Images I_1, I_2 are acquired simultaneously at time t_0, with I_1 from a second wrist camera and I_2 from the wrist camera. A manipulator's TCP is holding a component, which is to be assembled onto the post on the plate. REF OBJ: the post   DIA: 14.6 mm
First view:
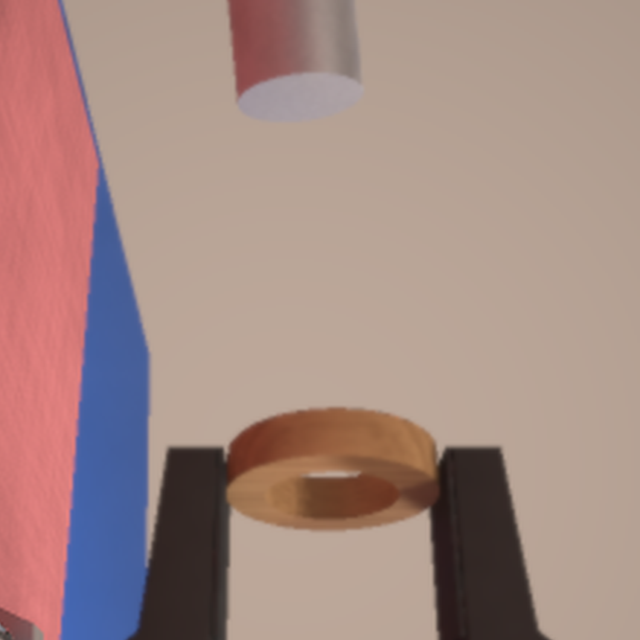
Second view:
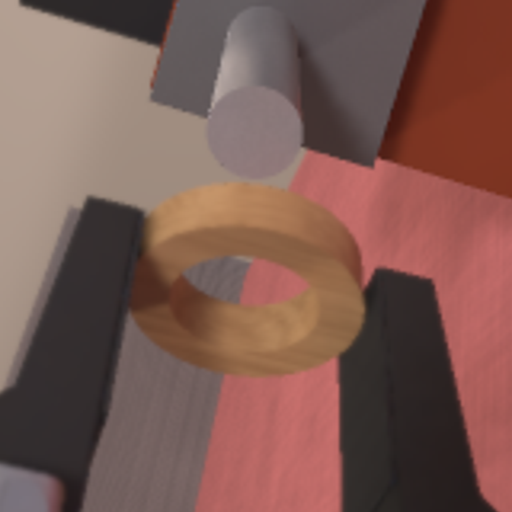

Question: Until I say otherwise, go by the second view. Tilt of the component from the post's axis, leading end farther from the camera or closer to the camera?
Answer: closer
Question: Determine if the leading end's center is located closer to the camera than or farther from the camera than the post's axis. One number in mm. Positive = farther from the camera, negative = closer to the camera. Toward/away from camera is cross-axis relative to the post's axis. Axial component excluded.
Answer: -0.7
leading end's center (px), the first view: (331, 452)
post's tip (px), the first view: (300, 99)
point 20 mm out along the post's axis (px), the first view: (316, 272)
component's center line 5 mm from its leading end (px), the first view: (332, 492)
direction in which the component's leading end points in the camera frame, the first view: [0.00, -0.92, 0.39]
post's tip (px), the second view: (254, 132)
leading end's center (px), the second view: (246, 259)
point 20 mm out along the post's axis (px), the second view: (249, 186)
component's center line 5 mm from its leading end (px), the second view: (244, 300)
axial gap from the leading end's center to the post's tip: 41.2 mm
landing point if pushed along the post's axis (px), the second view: (257, 128)
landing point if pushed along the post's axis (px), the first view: (298, 102)
